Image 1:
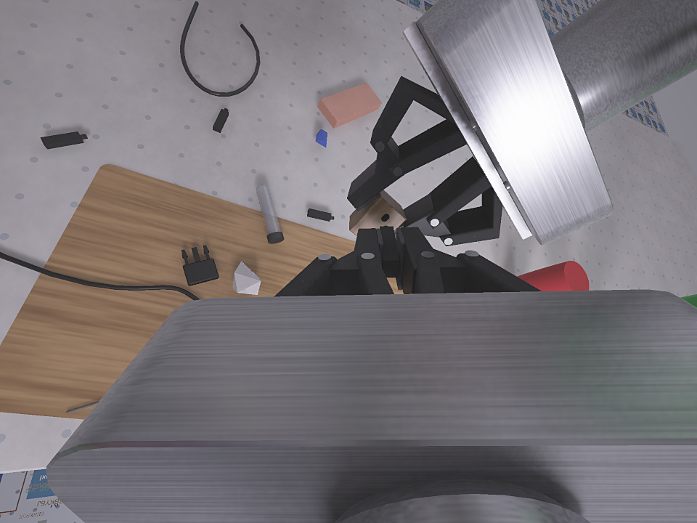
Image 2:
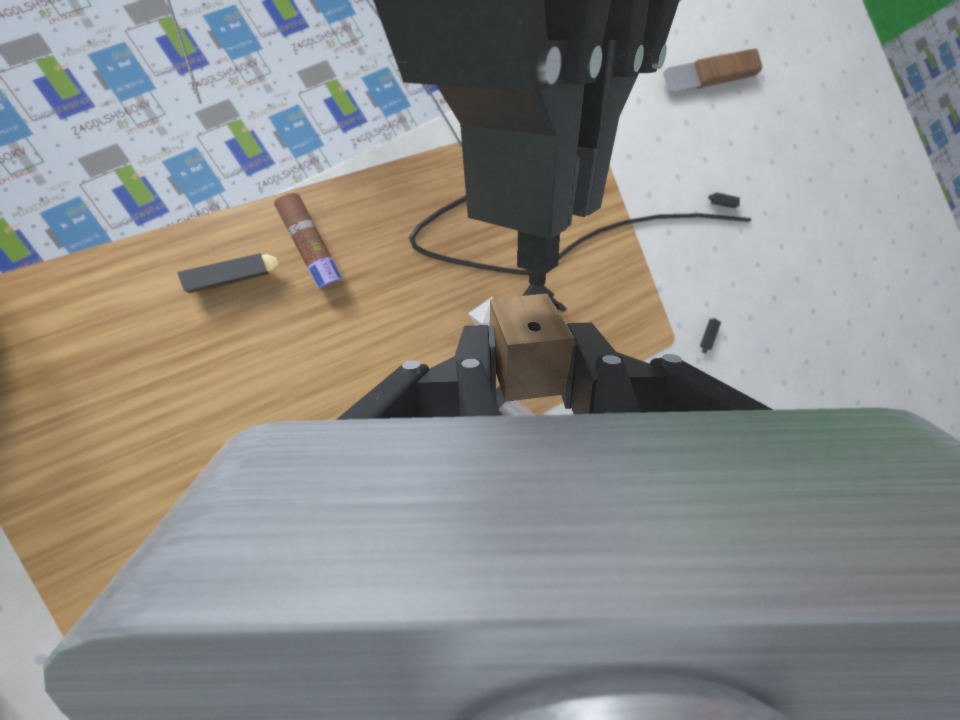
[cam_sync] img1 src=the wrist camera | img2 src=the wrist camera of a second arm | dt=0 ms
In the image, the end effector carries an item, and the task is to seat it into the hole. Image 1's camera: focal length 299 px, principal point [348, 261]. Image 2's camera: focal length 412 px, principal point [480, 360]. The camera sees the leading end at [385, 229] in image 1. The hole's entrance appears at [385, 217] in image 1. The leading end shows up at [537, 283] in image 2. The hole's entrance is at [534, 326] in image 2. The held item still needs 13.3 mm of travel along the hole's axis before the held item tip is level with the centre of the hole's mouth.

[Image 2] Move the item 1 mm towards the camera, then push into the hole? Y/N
No. Swing the item's rear end 3.0° right and 3.4° towards the camera, pivoting on its leading end. Roll it 43.2° clockwise, as seen from its rear end. Then make that move, and guide it straight in.
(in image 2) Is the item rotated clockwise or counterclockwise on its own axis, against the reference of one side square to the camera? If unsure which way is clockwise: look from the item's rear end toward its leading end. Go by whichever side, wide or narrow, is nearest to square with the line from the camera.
Clockwise
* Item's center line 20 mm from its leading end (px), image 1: [388, 250]
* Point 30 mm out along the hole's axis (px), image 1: [391, 242]
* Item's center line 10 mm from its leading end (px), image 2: [538, 247]
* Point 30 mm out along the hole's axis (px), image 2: [543, 224]
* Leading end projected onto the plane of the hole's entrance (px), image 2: [533, 323]
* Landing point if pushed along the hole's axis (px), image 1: [383, 219]
